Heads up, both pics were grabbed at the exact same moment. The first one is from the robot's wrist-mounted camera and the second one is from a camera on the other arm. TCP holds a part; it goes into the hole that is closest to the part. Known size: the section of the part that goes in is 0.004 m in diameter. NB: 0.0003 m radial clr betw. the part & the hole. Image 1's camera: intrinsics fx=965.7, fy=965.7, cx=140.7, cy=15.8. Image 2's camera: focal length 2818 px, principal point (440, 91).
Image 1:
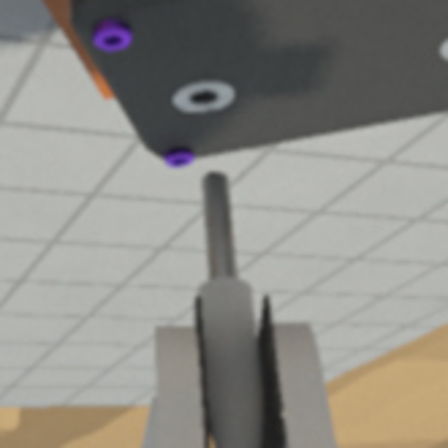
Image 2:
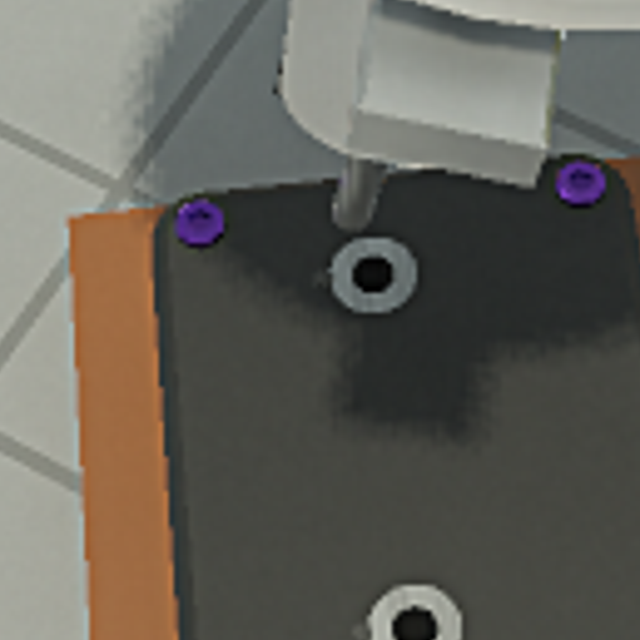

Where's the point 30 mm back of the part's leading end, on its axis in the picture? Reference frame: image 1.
(232, 381)
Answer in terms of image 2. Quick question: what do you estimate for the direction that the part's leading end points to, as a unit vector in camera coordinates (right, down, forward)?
[-0.19, 0.56, 0.81]
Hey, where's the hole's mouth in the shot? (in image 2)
(373, 274)
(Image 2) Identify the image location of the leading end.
(350, 217)
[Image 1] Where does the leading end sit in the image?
(214, 176)
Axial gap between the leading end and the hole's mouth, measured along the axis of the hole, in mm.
11.8 mm
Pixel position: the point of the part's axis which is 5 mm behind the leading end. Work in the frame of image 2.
(358, 190)
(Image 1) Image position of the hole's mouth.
(203, 97)
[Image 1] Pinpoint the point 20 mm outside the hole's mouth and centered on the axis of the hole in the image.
(221, 225)
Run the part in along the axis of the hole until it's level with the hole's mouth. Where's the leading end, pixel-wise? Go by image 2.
(354, 274)
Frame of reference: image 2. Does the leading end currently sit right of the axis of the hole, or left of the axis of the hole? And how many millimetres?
left, 2.0 mm
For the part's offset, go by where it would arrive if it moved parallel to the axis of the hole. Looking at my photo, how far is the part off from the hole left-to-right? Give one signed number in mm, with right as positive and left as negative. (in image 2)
-2.0 mm
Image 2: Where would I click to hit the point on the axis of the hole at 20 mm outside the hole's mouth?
(367, 175)
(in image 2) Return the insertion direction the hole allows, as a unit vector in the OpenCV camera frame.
[0.01, 0.54, 0.84]
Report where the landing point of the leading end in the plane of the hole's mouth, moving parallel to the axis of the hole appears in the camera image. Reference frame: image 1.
(204, 103)
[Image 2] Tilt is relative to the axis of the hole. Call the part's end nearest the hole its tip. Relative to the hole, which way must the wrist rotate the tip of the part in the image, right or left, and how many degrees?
Right, 11 degrees
